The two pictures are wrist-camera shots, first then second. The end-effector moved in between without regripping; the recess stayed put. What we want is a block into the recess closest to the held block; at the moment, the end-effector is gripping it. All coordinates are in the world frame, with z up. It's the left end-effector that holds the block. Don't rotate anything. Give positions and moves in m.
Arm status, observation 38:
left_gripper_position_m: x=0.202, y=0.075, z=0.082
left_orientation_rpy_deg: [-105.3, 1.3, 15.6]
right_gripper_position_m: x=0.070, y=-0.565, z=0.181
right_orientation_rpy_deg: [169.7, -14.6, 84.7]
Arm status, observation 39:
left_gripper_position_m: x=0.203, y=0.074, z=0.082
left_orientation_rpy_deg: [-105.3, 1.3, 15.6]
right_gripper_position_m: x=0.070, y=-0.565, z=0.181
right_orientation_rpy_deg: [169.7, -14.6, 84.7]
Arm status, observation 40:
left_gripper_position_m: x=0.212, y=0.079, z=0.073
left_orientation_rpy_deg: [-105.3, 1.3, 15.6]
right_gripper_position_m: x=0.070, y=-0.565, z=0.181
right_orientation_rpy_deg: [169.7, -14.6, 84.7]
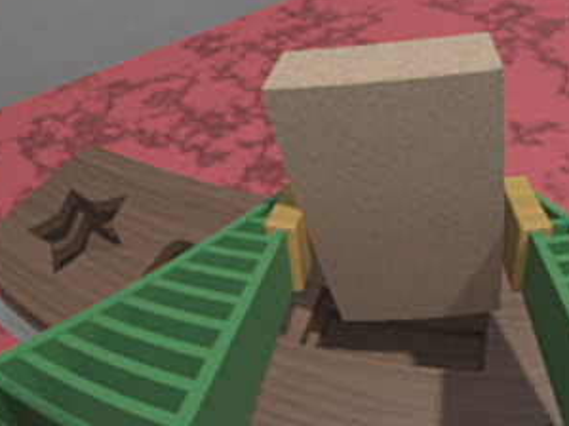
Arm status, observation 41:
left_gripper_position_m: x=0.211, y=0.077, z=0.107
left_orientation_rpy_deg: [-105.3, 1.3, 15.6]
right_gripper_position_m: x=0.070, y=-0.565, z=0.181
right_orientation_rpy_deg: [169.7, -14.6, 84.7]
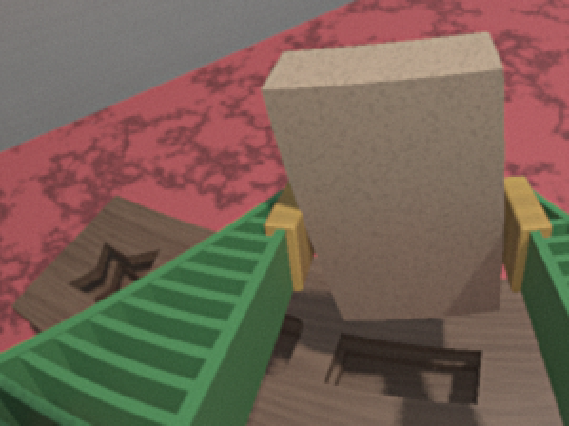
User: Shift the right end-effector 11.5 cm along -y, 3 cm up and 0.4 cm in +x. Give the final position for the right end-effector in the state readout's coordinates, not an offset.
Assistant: x=0.074, y=-0.680, z=0.211
